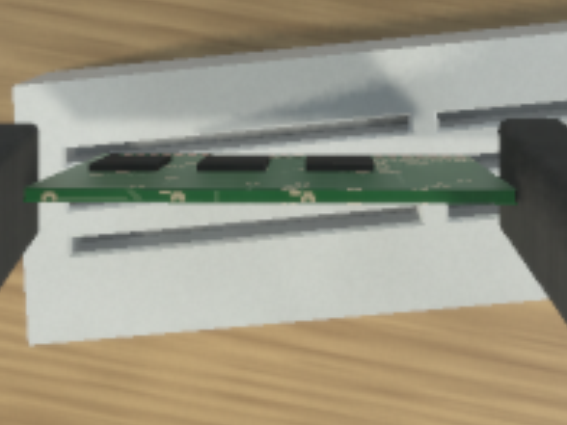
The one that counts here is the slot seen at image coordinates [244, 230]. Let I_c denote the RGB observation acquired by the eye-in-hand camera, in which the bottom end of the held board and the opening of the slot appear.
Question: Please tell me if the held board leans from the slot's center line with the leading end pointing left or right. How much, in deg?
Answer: Right, 1 deg
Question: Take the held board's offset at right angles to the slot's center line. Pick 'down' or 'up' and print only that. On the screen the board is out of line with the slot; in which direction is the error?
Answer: up
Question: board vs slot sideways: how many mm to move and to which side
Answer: 6.3 mm, left
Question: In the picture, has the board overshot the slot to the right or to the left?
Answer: It has overshot to the right.
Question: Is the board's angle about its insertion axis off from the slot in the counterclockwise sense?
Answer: No.
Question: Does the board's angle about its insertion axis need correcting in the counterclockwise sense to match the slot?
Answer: Yes.
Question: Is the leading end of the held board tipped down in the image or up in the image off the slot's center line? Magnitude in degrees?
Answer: Down, 6 deg
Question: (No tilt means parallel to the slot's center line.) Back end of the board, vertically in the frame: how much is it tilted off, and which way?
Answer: 6°, up
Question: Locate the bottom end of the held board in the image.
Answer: (282, 159)
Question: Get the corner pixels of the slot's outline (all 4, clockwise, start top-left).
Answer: (71, 238), (419, 206), (421, 222), (72, 254)
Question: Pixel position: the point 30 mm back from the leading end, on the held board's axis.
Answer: (269, 188)
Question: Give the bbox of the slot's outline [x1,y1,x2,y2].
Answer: [71, 206, 421, 254]
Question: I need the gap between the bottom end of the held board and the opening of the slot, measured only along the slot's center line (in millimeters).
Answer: 7.7 mm
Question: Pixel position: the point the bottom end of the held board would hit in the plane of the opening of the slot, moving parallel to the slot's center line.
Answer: (284, 148)
